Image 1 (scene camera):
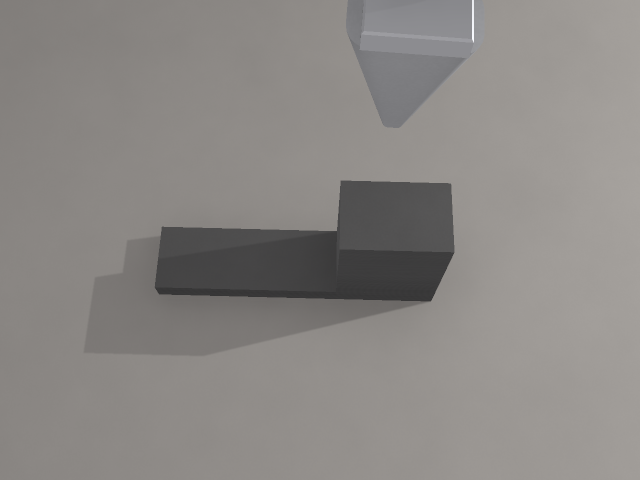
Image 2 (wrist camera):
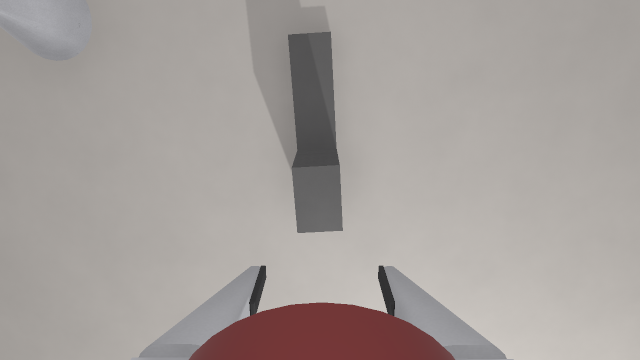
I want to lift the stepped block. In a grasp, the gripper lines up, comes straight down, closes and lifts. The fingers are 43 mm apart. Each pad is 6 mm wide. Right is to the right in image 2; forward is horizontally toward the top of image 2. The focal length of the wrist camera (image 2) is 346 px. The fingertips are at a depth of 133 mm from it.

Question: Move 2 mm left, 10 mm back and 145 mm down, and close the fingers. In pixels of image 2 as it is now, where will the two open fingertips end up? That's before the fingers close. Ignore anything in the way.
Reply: (292, 182) and (346, 182)

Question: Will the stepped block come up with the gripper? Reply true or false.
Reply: true

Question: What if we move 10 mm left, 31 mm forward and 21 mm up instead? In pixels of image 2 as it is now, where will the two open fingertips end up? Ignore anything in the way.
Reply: (216, 219) and (359, 219)

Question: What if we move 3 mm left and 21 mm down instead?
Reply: (266, 245) and (362, 245)

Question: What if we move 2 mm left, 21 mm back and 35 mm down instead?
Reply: (275, 270) and (362, 270)

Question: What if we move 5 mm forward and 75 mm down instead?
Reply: (285, 194) and (358, 194)
